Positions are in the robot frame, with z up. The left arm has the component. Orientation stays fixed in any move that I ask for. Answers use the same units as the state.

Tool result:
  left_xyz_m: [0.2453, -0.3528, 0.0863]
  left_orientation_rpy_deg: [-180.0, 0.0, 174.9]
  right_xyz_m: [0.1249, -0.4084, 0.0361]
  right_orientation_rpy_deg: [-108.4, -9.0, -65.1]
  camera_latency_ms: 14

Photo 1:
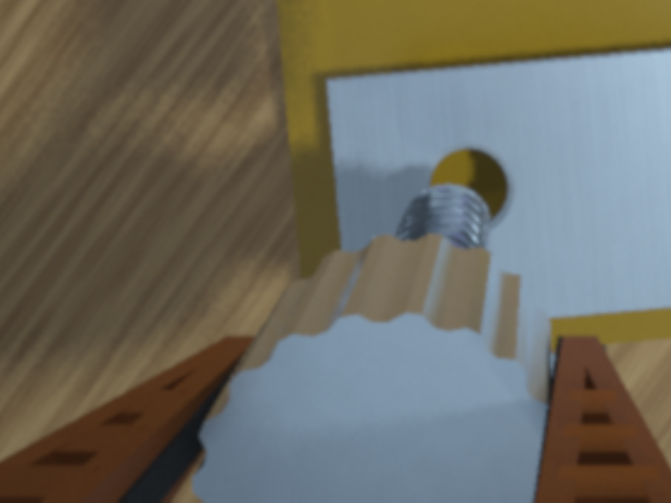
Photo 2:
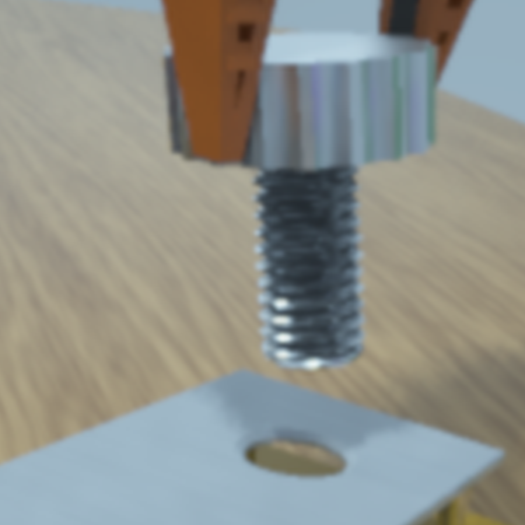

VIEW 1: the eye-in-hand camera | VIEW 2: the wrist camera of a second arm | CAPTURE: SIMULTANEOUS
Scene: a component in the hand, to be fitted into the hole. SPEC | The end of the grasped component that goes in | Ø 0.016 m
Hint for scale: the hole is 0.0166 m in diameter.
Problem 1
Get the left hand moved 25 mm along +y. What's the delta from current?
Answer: [0.0000, 0.0250, 0.0000]

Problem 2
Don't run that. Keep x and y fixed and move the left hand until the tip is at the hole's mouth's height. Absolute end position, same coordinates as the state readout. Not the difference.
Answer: [0.2453, -0.3528, 0.0694]
